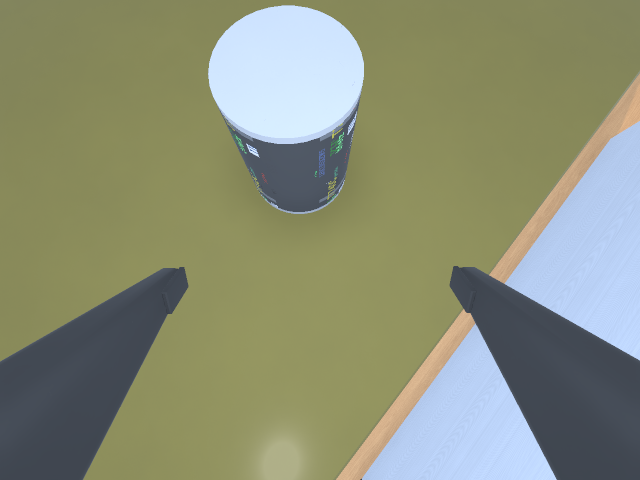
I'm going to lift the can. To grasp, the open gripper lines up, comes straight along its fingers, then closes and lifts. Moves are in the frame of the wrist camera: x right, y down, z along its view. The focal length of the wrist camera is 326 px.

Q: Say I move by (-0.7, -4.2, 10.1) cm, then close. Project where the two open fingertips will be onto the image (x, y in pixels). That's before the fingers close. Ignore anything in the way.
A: (238, 195) and (378, 194)

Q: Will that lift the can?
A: No.

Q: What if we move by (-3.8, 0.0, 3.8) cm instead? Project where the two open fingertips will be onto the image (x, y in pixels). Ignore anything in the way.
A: (140, 267) and (338, 266)

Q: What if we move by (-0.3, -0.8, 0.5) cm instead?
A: (184, 253) and (437, 252)

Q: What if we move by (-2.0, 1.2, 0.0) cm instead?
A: (128, 311) and (392, 310)

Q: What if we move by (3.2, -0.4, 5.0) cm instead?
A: (290, 256) and (473, 255)
